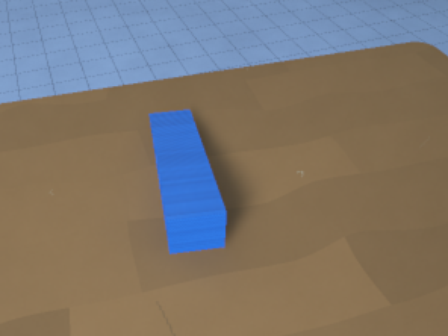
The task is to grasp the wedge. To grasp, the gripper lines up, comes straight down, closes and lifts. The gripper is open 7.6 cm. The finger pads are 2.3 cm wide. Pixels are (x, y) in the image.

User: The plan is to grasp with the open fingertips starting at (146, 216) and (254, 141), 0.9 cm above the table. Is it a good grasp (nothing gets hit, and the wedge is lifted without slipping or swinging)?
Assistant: Yes.
